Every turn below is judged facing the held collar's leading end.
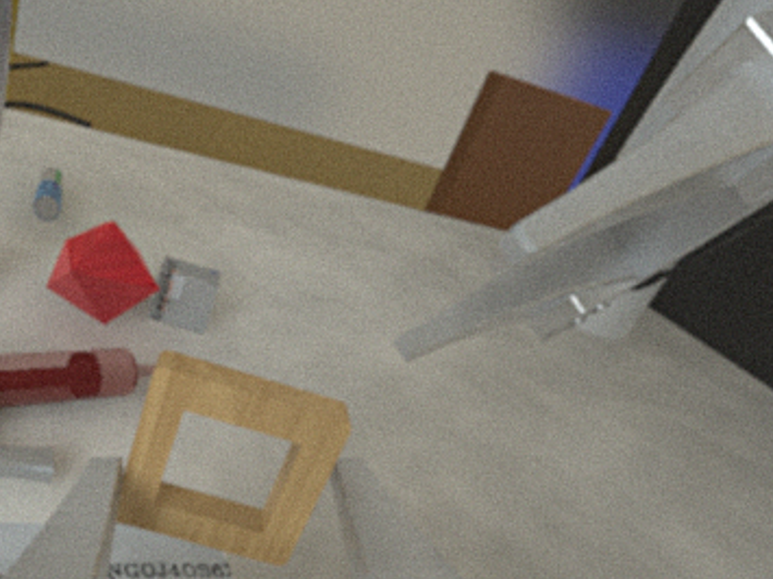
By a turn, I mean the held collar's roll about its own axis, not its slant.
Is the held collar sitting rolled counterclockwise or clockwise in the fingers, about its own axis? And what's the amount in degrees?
counterclockwise, 17°
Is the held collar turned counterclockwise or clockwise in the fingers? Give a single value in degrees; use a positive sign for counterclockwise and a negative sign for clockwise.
17
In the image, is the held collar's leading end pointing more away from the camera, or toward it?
away
